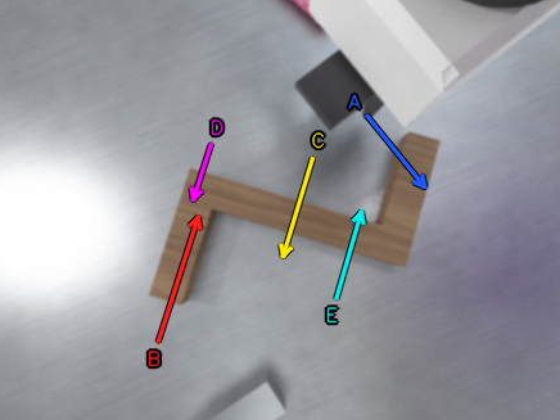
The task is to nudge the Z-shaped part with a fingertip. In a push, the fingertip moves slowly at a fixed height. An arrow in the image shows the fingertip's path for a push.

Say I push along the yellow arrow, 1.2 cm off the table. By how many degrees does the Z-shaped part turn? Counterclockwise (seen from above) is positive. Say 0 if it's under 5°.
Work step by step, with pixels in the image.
The push goes from (312, 158) to (283, 256).
In the image, it goes mostly down.
The center of mass is at (296, 218).
The push's line passes through the center of mass.
Pushing down, through the center of mass, slides it with almost no turn.
Answer: 0
